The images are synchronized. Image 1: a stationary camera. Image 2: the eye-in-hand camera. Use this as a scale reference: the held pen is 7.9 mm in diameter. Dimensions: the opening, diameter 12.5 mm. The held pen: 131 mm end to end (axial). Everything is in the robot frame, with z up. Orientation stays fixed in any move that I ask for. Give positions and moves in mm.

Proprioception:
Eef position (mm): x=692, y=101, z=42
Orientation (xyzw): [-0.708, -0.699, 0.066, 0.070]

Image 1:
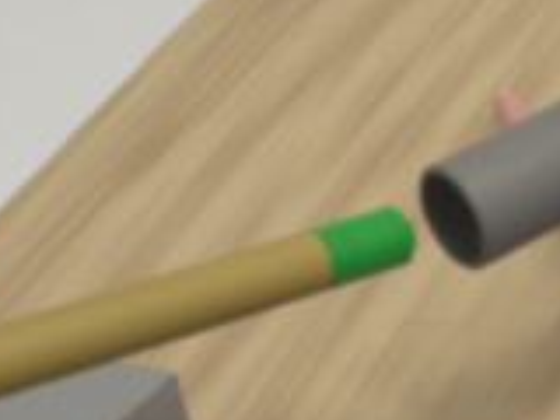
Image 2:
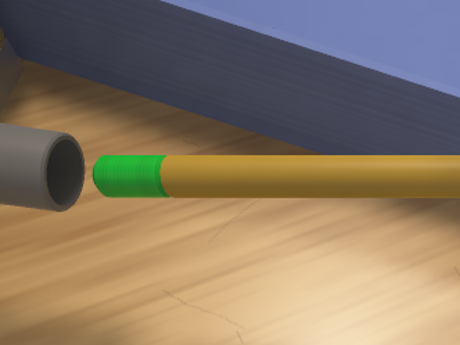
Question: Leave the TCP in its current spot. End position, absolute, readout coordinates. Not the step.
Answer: x=692, y=101, z=42
